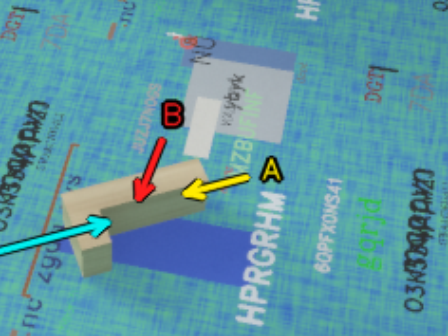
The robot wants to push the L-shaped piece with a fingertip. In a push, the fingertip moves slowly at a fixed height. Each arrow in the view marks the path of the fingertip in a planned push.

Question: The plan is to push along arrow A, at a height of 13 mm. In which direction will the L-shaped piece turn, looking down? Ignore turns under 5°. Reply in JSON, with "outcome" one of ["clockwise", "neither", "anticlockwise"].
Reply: {"outcome": "neither"}
